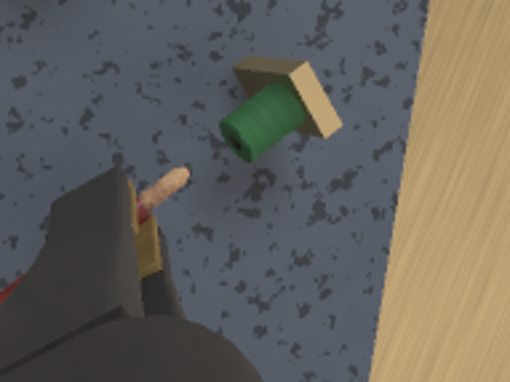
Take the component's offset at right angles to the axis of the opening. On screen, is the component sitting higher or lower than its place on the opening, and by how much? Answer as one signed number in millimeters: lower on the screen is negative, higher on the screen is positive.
+1.3 mm
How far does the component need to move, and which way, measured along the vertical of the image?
1.3 mm toward the bottom
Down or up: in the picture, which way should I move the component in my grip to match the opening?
down
